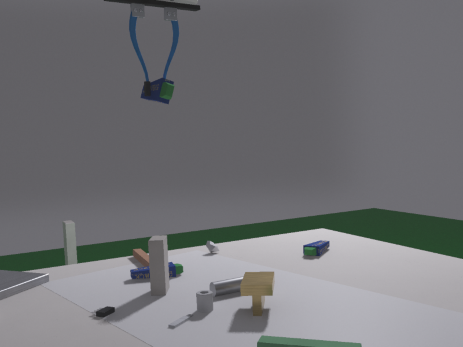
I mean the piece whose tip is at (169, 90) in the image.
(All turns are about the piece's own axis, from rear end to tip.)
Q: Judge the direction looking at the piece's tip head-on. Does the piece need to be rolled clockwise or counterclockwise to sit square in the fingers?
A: Counterclockwise
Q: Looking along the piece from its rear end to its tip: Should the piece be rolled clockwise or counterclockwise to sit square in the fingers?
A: Clockwise
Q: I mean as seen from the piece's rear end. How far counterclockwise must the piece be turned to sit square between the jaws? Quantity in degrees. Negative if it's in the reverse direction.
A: -16
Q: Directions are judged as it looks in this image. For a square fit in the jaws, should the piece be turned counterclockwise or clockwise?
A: Counterclockwise
